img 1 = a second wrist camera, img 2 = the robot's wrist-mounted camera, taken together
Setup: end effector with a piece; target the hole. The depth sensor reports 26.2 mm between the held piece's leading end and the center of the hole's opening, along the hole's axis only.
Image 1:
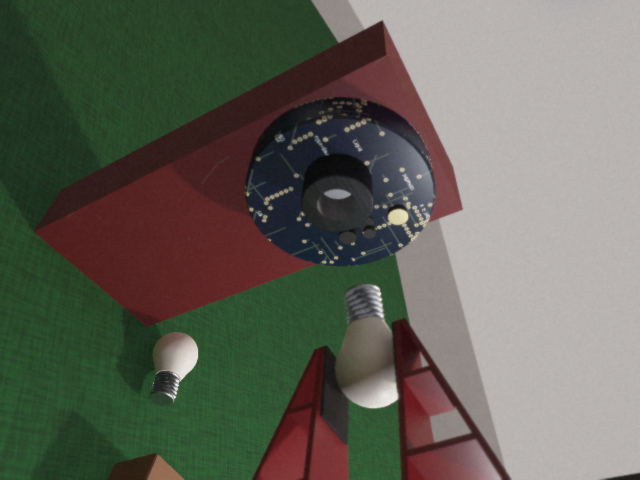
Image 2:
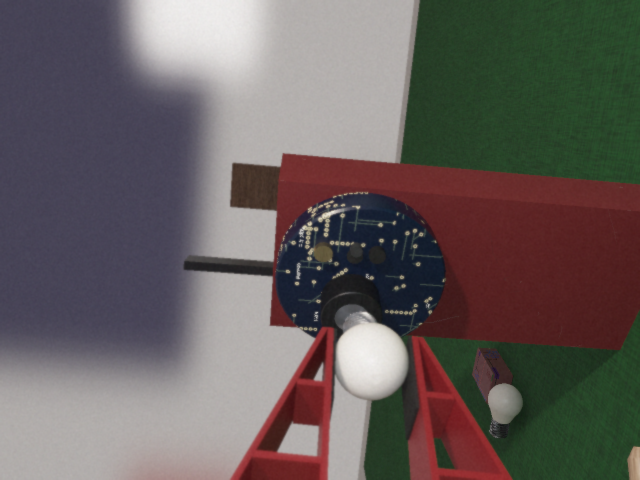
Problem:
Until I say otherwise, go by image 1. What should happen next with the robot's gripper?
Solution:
Tilt the piece's back end 7° left and 15° closer to the camera, pivoting on its leading end. Move the piece 8.4 mm left and 14.5 mm closer to the camera. Then push it straight in.
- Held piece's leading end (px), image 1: (361,291)
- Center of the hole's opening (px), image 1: (337,205)
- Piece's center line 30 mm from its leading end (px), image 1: (374,383)
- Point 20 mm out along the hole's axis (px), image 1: (335,245)
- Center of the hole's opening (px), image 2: (351,318)
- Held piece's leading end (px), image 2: (359,327)
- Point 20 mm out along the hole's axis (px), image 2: (354,352)
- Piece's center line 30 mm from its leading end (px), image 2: (372,367)
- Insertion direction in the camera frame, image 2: [-0.01, -0.50, 0.87]
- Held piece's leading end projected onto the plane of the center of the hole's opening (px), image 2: (355,283)
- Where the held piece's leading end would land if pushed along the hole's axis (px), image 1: (360,236)
